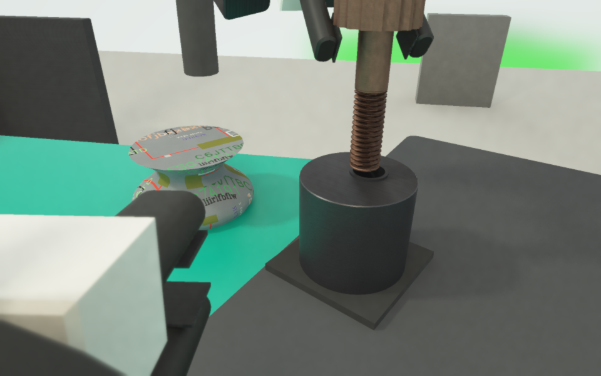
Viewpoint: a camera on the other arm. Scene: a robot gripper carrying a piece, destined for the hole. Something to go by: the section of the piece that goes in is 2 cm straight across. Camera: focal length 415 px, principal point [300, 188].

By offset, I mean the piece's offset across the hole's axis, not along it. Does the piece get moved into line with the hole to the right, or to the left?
right
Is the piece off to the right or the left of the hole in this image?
The left
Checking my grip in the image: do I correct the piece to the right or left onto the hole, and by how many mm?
Right, 3.2 mm
